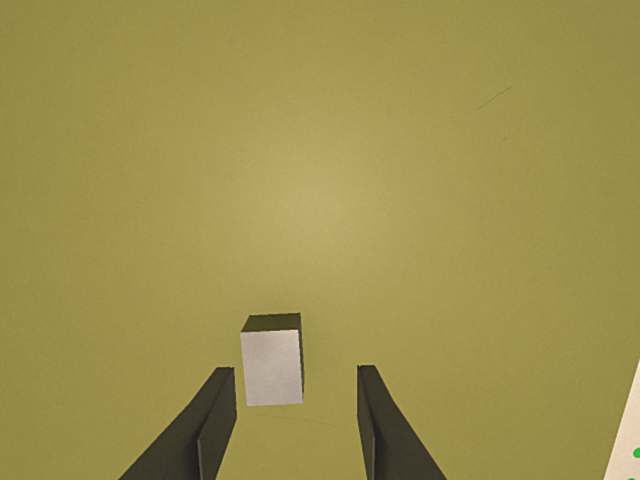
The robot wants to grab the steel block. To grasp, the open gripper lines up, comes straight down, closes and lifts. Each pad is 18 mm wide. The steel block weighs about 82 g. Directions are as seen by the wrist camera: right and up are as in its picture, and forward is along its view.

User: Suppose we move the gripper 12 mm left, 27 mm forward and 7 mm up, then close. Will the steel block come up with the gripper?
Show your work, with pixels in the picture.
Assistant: Open fingertips: (222, 344) and (318, 343)
Their height above the table: 9 mm
Way in: clear.
The fingers overlap it by 8 mm from their tips.
Width at the pads: 21 mm
Once gripped, the pads press on it head-on.
Weight: about 82 g
Center of mass: (275, 357), 6 mm horizontally from the middle of where it's gripped
The pads can hold that.
Answer: Yes
